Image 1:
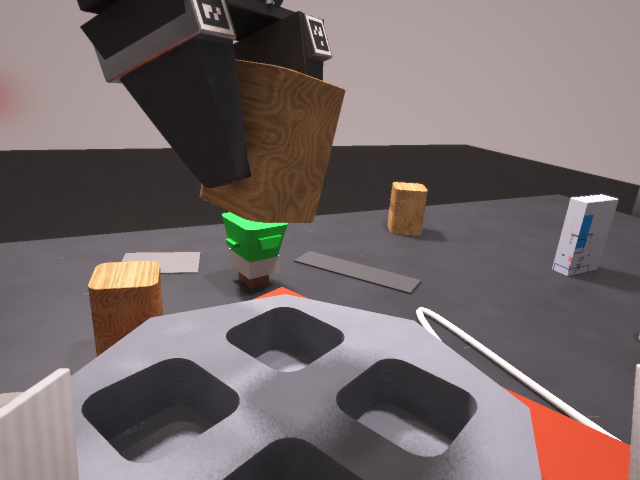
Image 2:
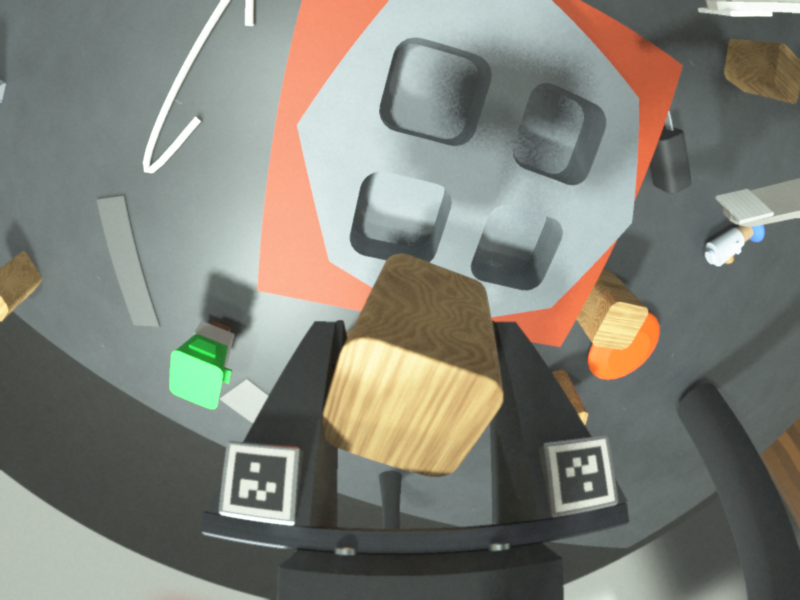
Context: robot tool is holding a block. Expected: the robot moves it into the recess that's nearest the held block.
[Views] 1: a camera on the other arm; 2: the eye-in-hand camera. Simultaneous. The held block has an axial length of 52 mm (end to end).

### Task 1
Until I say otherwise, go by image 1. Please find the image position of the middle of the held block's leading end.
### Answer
(257, 209)
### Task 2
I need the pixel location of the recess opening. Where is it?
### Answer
(285, 335)
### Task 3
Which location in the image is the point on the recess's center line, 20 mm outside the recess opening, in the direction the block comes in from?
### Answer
(287, 294)
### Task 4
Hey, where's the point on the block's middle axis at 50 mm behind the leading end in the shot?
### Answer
(284, 79)
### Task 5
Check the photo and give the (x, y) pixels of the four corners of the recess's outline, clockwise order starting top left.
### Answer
(216, 335), (284, 302), (353, 336), (287, 378)
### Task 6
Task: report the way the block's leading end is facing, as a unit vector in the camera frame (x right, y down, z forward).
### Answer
[-0.24, 0.94, 0.24]
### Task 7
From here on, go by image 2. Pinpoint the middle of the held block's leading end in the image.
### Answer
(423, 312)
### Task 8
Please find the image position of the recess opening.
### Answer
(399, 221)
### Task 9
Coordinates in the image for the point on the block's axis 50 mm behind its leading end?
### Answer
(405, 414)
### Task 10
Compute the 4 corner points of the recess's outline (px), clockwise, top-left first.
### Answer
(364, 167), (457, 189), (430, 270), (346, 252)
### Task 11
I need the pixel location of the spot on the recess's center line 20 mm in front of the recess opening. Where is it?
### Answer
(401, 237)
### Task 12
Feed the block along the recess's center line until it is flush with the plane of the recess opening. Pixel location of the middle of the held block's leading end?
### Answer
(412, 245)
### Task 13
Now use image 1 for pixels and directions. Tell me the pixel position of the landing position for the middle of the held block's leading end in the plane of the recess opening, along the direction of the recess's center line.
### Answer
(255, 333)
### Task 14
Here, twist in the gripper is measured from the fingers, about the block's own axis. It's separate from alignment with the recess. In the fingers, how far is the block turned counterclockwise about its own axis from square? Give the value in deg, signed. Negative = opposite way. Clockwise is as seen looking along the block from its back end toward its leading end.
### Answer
-18
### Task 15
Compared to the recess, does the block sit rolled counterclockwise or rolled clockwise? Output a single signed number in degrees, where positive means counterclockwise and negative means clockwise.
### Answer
-4
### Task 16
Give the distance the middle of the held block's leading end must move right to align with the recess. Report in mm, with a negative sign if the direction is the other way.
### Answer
13.4
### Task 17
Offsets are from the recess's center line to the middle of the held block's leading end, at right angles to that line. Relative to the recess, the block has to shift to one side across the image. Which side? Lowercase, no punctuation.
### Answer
right
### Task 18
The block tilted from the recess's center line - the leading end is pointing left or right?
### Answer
left
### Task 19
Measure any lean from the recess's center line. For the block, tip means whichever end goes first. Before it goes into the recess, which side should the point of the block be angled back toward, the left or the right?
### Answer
It should be angled back toward the right.
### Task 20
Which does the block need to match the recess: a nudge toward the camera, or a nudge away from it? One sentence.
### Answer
It needs a nudge toward the camera.
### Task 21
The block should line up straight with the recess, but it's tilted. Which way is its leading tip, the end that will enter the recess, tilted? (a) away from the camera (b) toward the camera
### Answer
b
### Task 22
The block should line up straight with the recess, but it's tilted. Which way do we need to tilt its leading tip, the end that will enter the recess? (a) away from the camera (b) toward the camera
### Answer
a
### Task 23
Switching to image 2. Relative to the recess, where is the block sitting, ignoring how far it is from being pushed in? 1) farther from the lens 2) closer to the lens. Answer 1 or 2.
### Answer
1
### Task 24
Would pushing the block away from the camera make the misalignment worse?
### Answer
Yes
